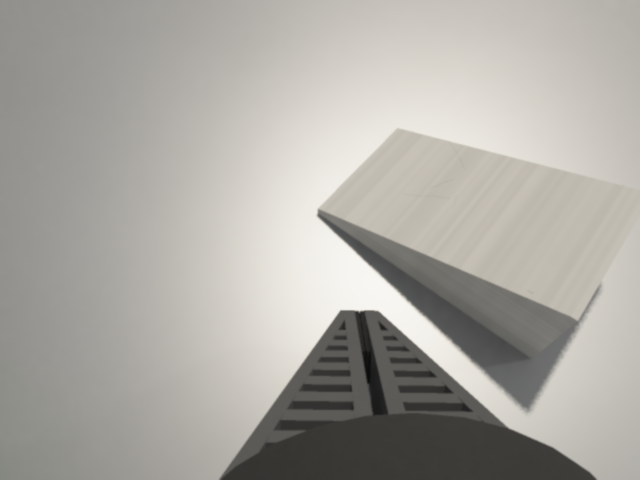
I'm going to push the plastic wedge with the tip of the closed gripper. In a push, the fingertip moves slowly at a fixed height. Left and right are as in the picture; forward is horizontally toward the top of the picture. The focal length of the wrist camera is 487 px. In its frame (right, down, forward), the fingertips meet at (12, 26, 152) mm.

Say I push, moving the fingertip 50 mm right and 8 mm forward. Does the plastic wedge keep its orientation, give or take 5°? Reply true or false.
false

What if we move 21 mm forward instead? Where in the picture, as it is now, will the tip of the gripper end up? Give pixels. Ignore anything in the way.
(356, 265)

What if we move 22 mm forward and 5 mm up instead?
(357, 256)
